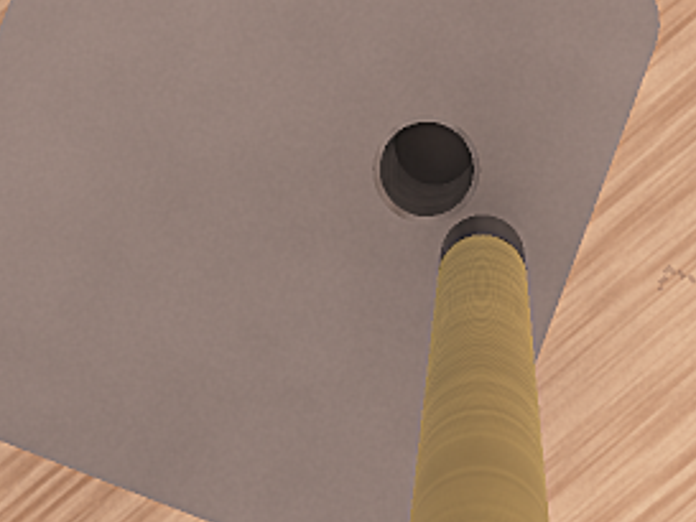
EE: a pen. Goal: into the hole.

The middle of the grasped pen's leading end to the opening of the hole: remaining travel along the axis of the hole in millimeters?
Unclear from nearly end-on: about 1 to 27 mm. A side view would settle it.
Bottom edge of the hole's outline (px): (426, 217)
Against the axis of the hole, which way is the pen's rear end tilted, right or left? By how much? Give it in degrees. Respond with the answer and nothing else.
0°
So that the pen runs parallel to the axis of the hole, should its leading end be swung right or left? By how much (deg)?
0°
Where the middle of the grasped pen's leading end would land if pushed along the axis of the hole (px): (482, 250)
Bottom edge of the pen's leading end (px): (482, 289)
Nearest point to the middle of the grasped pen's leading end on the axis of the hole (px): (425, 173)
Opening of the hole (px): (426, 169)
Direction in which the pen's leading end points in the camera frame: [0.00, -0.03, 1.00]
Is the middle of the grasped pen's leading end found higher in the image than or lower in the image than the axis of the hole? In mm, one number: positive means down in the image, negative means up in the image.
10.2
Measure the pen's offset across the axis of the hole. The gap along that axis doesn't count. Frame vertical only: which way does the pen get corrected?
Toward the top
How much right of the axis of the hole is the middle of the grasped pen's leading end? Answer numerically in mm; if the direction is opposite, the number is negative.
7.2
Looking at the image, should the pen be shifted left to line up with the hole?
Yes
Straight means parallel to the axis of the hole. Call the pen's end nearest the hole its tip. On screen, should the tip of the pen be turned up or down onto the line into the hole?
down
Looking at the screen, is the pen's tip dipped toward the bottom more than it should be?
No
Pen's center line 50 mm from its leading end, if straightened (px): (480, 325)
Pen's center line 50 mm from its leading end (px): (481, 358)
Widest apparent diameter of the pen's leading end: 68 px
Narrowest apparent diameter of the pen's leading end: 67 px
